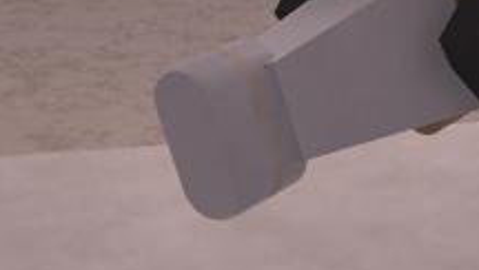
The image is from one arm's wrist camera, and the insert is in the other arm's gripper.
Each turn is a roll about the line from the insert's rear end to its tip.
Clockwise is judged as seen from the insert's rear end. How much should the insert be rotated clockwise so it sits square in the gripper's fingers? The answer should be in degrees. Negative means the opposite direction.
-18.7
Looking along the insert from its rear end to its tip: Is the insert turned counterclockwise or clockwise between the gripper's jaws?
Clockwise
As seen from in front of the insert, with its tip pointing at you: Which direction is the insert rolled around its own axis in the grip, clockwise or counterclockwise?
Counterclockwise
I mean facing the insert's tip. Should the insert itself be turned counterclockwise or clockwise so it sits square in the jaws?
Clockwise
